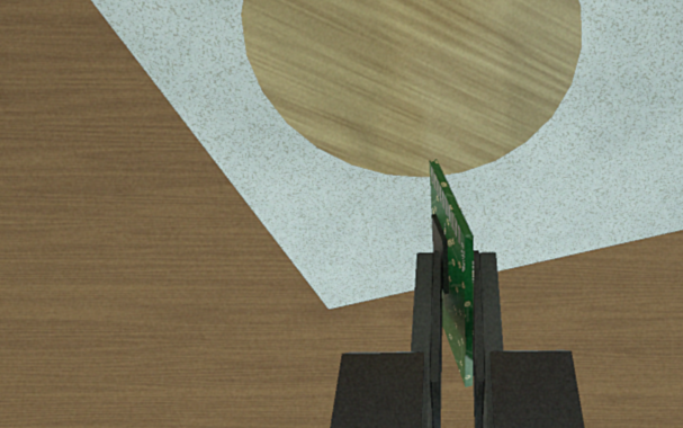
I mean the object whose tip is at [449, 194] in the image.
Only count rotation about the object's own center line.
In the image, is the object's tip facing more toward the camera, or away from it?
toward

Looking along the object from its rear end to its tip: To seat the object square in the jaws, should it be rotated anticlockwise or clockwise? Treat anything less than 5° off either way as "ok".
anticlockwise
